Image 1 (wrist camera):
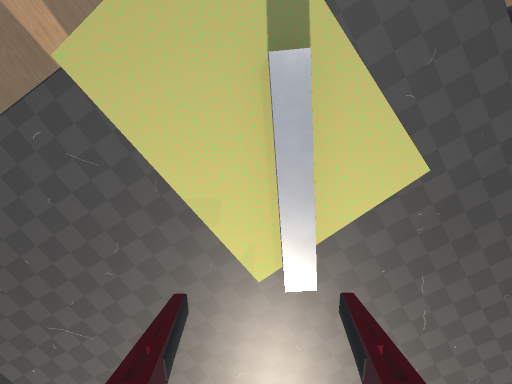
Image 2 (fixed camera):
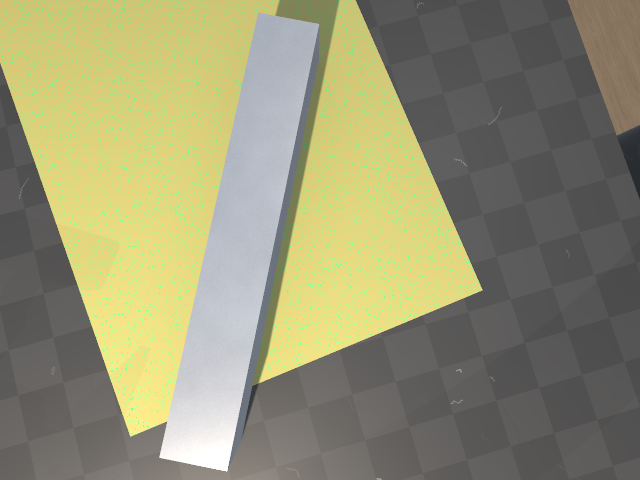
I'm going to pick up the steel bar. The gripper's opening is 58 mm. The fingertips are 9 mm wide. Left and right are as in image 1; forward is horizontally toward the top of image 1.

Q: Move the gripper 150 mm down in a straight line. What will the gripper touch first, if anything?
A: Nothing
